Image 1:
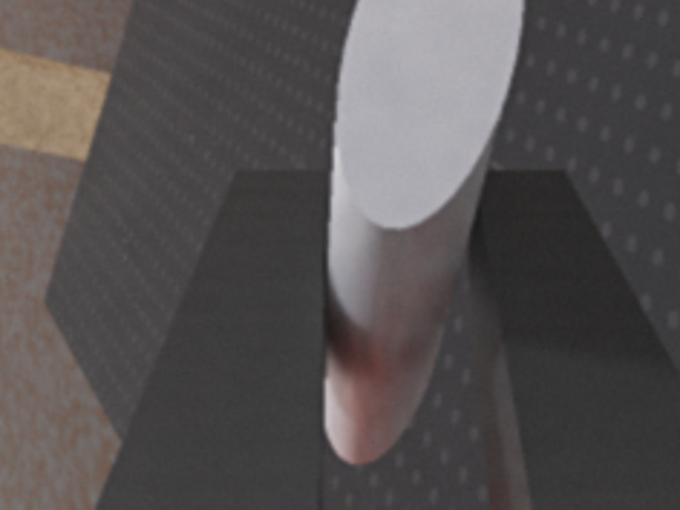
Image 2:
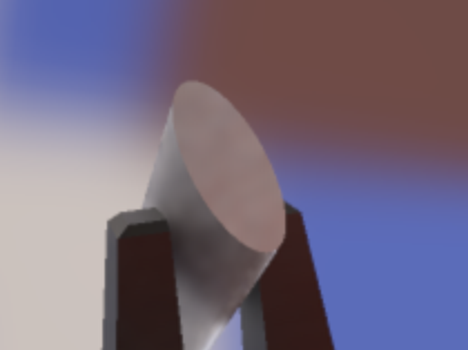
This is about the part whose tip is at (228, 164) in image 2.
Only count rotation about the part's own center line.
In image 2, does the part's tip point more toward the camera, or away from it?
Toward
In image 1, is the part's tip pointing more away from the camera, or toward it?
Away
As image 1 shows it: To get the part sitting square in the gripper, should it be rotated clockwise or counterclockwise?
Counterclockwise
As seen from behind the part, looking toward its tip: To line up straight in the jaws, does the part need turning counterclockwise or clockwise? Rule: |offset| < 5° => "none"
Counterclockwise
